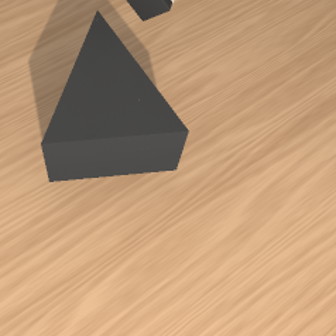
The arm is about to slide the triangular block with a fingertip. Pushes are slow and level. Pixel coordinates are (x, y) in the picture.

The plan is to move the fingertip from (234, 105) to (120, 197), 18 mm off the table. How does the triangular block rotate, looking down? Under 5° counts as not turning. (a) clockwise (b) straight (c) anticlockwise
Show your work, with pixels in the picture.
In the picture, it goes mostly left.
The center of mass is at (108, 112).
The push's line passes below the center of mass.
Pushing left, below the center of mass, turns it clockwise.
Answer: a
